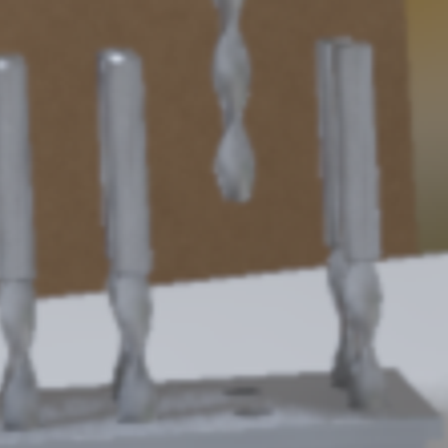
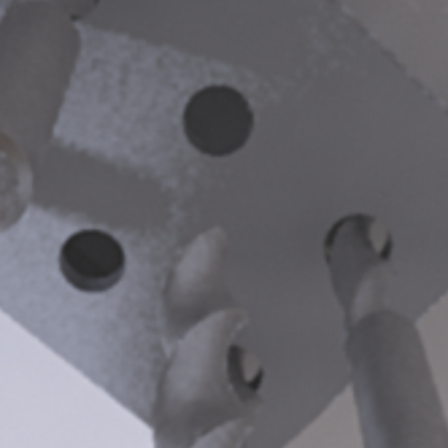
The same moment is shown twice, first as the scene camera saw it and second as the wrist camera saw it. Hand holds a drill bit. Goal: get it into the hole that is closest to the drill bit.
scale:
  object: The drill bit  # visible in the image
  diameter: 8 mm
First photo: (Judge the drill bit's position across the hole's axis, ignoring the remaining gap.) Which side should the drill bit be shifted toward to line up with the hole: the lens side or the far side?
the far side
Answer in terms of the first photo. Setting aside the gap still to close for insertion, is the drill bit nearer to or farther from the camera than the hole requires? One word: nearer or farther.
nearer
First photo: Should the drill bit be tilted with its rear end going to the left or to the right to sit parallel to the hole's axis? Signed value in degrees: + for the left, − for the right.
0
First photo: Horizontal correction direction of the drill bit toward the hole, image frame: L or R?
L
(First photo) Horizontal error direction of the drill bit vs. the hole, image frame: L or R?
R
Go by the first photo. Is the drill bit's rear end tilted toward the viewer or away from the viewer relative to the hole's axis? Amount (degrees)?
0°
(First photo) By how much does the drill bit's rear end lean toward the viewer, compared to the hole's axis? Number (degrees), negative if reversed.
0
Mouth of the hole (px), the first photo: (241, 391)
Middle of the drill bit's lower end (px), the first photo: (236, 199)
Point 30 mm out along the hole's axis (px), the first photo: (234, 248)
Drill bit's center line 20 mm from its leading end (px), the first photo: (232, 103)
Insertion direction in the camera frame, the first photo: [0.05, 1.00, -0.02]
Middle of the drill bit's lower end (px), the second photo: (205, 264)
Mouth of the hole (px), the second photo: (217, 121)
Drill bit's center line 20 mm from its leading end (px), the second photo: (204, 354)
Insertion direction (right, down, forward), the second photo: [0.02, -0.52, 0.85]
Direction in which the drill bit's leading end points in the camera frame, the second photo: [0.02, -0.53, 0.85]
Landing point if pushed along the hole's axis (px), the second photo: (206, 142)
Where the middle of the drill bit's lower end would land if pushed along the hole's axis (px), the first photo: (245, 394)
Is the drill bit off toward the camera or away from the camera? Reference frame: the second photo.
away from the camera
